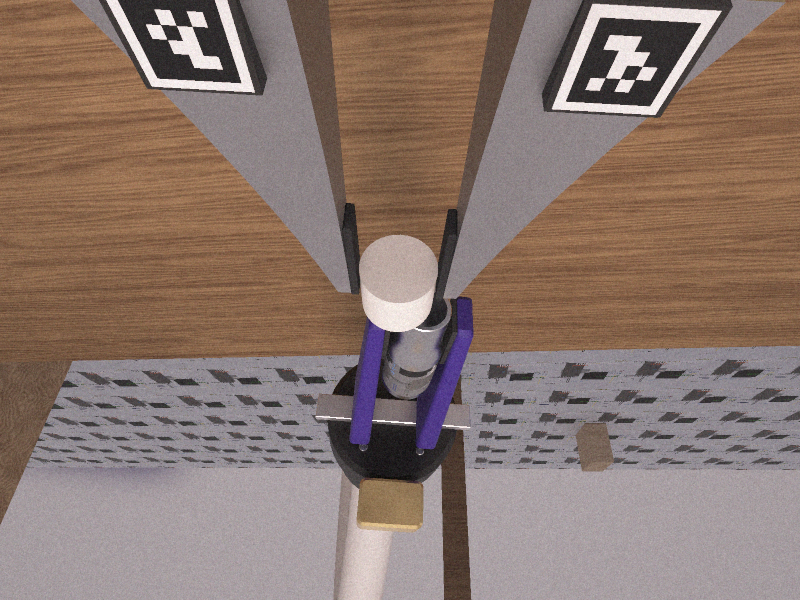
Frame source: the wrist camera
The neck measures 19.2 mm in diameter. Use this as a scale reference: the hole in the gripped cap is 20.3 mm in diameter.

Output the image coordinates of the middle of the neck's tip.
[425, 307]
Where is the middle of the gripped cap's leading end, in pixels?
[397, 300]
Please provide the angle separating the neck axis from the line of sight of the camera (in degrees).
31
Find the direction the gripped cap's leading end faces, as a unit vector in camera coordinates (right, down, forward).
[-0.02, 0.45, 0.89]
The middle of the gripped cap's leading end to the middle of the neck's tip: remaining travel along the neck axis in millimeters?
4 mm
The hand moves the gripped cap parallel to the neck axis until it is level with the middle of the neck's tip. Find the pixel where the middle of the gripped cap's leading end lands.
[396, 305]
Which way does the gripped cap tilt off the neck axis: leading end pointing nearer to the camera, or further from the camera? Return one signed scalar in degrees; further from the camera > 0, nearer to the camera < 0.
5
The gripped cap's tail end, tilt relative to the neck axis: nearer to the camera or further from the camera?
Nearer
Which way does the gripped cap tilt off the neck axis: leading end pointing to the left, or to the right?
Right
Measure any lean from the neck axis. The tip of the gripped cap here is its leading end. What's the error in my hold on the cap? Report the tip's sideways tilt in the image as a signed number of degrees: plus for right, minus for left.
3°
